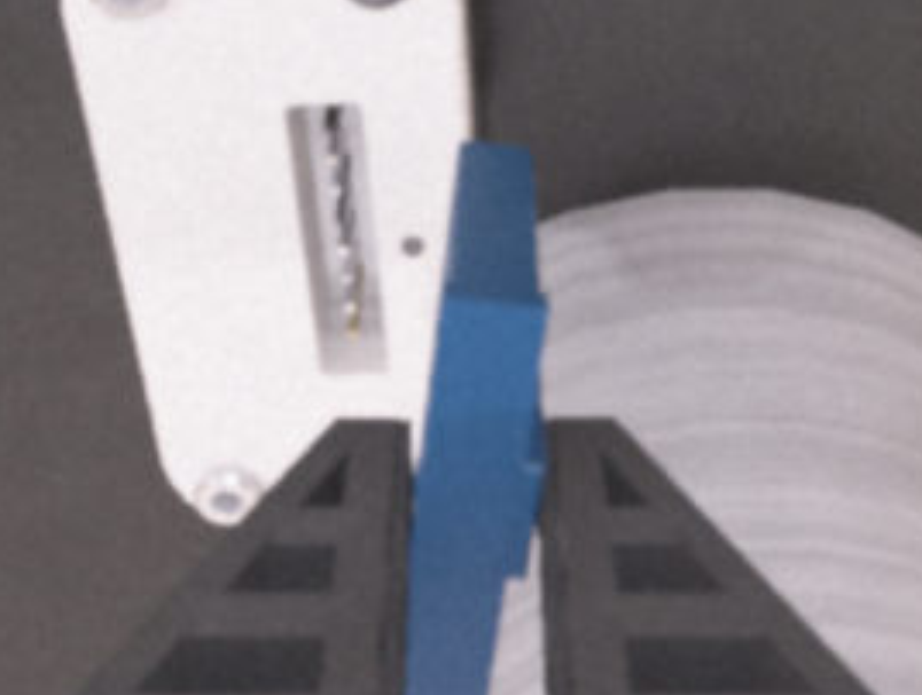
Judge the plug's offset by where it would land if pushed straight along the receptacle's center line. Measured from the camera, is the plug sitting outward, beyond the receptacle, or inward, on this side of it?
Inward

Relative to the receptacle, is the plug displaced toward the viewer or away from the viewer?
Toward the viewer

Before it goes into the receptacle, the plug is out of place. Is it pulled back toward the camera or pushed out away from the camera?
Pulled back

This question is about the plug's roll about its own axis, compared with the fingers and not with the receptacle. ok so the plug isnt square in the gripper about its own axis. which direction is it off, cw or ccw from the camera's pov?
cw

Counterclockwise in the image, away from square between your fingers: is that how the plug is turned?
No

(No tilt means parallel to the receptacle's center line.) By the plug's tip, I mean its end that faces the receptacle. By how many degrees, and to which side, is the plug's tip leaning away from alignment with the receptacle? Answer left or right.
1.8 degrees, right

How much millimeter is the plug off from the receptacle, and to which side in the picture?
11 mm to the right

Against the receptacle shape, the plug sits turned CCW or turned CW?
CW

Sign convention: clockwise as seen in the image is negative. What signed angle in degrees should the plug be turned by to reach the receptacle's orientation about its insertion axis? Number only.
9.8

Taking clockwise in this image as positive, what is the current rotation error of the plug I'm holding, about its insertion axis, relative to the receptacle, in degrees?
+9.8°

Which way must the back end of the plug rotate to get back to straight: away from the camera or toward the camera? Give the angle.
Away from the camera, 13.0°

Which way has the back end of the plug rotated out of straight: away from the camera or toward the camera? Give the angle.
Toward the camera, 13.0°
